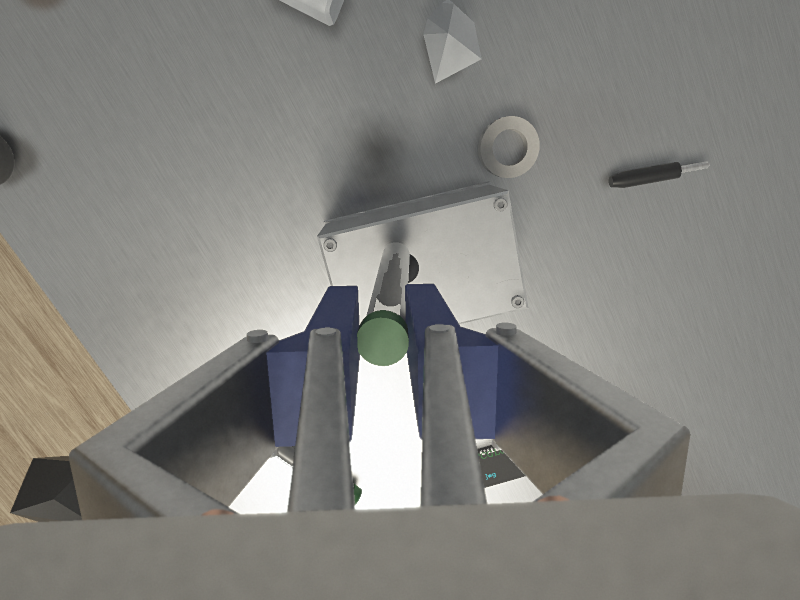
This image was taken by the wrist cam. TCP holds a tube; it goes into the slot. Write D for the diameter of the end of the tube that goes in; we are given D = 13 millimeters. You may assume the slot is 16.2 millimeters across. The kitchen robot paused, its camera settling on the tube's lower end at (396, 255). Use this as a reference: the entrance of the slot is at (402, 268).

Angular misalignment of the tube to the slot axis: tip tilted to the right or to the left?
Right
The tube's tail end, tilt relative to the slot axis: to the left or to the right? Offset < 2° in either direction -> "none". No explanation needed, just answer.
Left
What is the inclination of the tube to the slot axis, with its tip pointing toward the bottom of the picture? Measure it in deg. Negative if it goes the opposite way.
-4
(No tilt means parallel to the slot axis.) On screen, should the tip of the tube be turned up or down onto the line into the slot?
down
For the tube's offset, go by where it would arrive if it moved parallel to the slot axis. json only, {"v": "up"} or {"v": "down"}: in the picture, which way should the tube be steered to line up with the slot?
{"v": "down"}
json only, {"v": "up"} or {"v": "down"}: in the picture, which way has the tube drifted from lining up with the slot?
{"v": "up"}
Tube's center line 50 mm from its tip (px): (391, 287)
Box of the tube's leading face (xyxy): [384, 243, 408, 266]
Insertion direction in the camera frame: [-0.04, -0.27, 0.96]
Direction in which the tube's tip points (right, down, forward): [0.03, -0.33, 0.94]
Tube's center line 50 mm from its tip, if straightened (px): (400, 280)
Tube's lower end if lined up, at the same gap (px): (403, 272)
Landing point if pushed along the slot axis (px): (395, 251)
